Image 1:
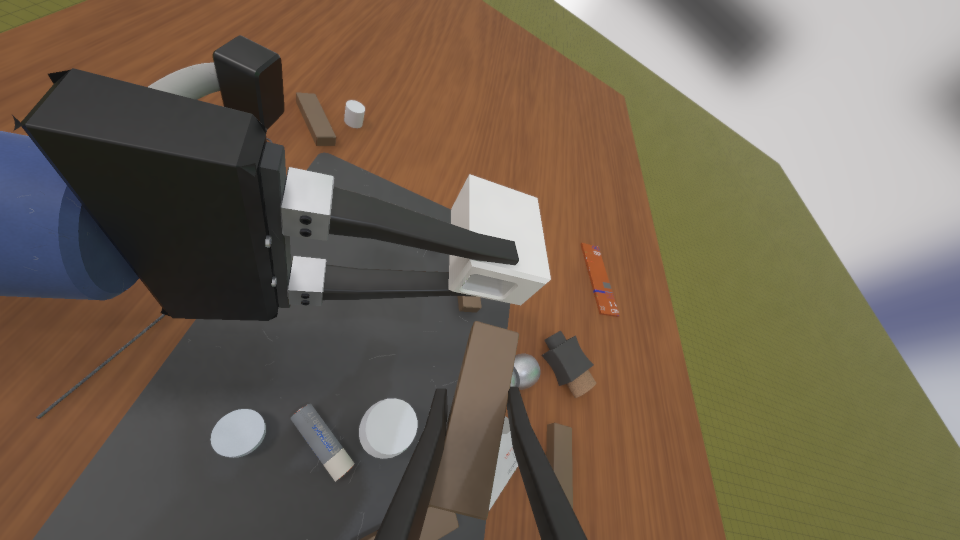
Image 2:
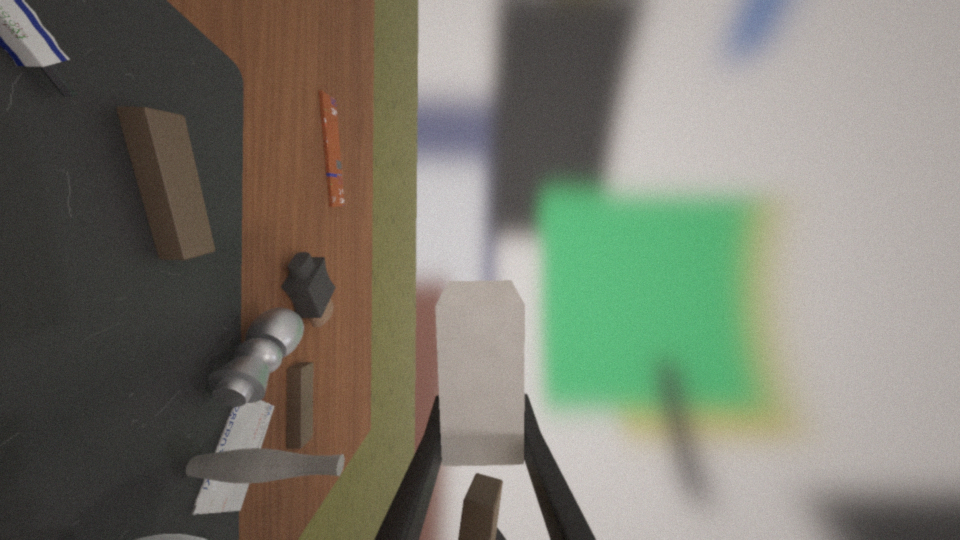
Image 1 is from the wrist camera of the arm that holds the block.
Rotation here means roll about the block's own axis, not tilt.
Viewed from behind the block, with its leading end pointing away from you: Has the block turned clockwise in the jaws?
Yes

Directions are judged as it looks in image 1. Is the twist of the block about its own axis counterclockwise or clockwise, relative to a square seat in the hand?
Clockwise

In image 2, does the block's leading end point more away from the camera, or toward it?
Toward

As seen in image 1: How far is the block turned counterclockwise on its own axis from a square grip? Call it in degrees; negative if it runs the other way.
-10
